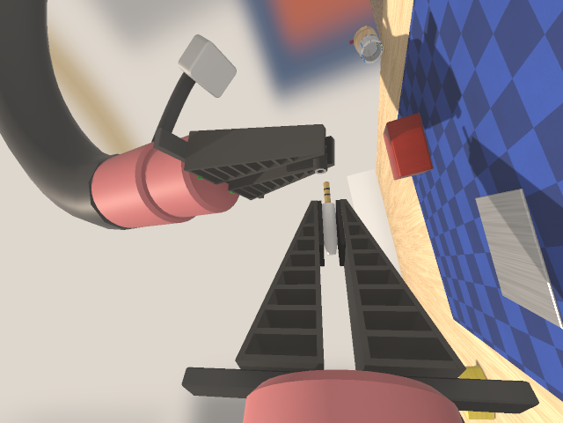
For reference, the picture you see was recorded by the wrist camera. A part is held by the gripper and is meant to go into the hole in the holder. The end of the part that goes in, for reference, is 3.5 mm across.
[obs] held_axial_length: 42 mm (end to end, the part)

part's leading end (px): (326, 182)
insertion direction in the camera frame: [0.00, -0.96, 0.29]
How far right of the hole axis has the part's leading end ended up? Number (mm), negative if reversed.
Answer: 3
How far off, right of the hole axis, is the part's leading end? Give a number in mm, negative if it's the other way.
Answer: 3
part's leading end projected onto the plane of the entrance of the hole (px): (325, 171)
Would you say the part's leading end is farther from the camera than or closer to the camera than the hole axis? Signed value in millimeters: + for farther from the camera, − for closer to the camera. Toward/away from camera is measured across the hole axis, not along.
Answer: 1
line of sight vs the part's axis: 68°
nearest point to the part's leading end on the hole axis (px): (321, 181)
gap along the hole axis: 7 mm
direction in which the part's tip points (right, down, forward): [-0.02, -0.96, 0.29]
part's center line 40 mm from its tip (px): (331, 250)
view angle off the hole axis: 65°
